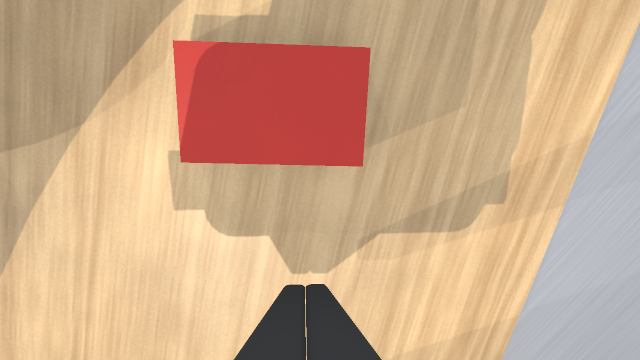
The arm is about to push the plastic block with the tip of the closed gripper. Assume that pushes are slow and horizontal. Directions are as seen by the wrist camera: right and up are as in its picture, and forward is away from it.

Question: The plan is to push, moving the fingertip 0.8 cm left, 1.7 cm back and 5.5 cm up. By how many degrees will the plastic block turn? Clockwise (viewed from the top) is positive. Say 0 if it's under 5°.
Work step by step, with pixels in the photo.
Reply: The push goes from (305, 293) to (278, 126).
In the photo, it goes mostly up.
The center of mass is at (274, 103).
The push's line passes through the center of mass.
Pushing up, through the center of mass, slides it with almost no turn.
Answer: 0
